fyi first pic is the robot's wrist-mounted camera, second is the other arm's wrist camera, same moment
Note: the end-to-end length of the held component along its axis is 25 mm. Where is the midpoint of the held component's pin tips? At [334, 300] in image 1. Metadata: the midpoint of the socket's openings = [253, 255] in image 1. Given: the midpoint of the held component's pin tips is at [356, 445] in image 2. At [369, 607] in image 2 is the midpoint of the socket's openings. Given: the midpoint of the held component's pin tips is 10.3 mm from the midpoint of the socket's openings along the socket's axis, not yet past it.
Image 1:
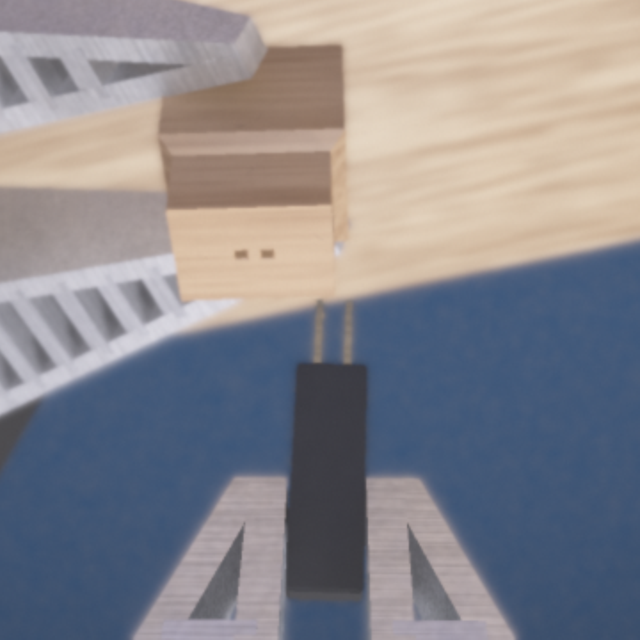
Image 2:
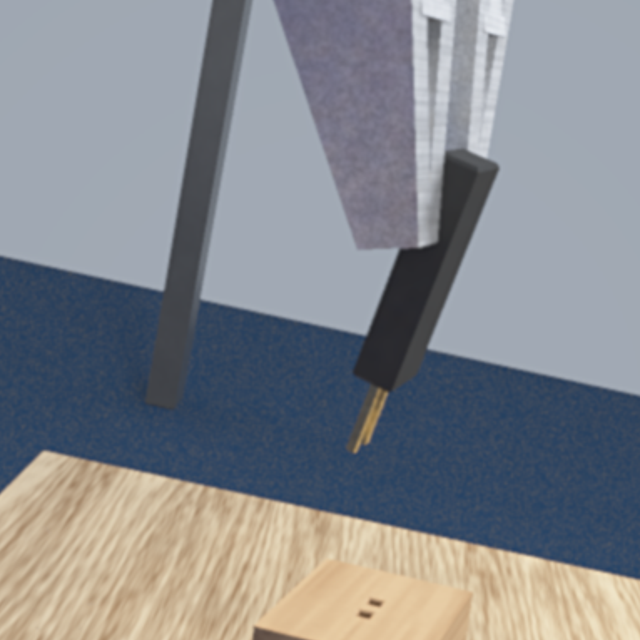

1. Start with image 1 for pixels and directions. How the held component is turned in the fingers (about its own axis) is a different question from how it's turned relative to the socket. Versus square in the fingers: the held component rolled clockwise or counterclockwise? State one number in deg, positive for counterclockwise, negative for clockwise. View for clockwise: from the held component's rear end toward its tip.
0
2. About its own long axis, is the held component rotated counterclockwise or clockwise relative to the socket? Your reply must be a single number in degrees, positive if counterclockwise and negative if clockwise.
-2
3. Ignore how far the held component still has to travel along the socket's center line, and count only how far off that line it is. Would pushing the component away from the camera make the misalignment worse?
No
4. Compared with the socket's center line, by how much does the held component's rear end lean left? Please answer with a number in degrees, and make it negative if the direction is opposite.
2
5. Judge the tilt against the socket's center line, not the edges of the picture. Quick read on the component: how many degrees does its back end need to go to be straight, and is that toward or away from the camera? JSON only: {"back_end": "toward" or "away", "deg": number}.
{"back_end": "toward", "deg": 16}
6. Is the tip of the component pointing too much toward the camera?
Yes
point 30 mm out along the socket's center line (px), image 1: [240, 534]
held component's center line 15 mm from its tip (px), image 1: [328, 468]
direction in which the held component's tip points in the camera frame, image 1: [0.03, -0.85, 0.52]
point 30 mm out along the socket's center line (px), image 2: [415, 220]
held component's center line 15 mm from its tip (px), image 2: [421, 281]
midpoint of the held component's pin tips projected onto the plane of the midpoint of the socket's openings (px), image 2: [344, 561]
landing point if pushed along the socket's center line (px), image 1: [333, 216]
